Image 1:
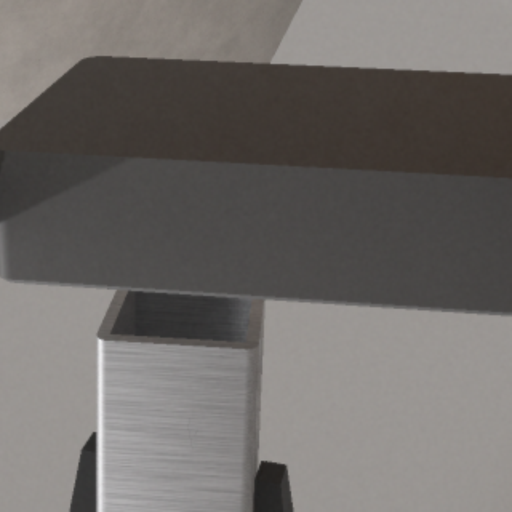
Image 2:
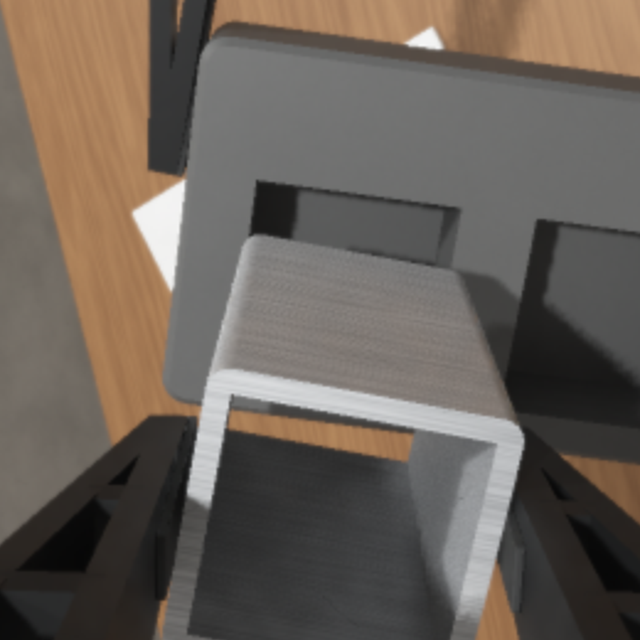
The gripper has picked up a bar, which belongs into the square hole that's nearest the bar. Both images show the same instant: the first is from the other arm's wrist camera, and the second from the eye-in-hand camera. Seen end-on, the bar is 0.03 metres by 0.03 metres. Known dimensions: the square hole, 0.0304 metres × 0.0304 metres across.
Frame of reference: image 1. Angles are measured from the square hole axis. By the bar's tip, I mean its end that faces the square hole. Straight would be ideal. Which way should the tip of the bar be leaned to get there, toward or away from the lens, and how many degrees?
Toward the lens, 2°
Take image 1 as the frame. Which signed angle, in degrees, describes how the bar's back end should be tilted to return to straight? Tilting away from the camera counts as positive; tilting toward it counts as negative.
+2°
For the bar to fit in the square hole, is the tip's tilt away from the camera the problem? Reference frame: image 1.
Yes
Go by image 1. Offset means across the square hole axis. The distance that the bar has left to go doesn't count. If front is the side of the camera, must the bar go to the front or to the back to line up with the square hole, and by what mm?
To the front, 3 mm.
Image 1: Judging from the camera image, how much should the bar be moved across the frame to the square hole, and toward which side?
1 mm toward the right
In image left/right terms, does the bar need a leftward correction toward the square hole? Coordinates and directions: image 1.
No
